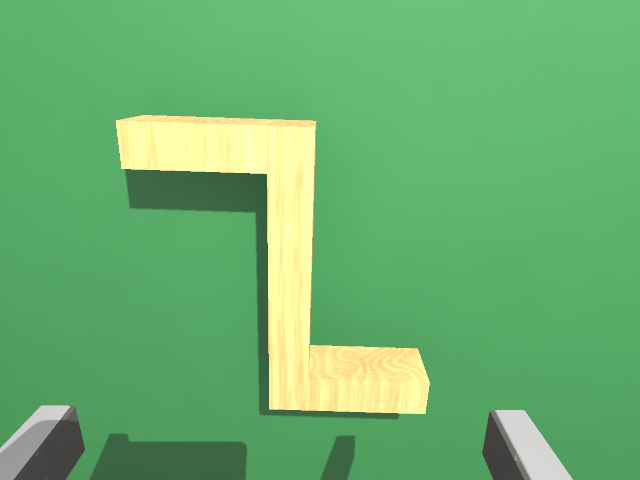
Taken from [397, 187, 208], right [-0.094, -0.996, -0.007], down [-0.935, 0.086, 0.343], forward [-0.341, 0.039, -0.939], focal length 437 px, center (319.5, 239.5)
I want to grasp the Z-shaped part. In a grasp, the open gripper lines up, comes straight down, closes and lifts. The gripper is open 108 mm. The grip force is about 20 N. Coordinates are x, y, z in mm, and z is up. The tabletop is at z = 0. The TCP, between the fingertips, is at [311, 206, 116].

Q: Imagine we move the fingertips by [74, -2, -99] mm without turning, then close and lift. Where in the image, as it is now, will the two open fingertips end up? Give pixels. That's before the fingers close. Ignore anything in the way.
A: [156, 113] and [413, 115]

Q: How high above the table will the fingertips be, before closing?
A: 17 mm

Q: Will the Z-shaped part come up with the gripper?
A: No

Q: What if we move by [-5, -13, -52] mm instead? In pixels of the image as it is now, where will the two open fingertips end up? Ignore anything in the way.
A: [189, 332] and [472, 335]

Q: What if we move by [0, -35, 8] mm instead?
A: [200, 443] and [639, 447]

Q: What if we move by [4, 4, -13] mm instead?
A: [87, 387] and [458, 390]
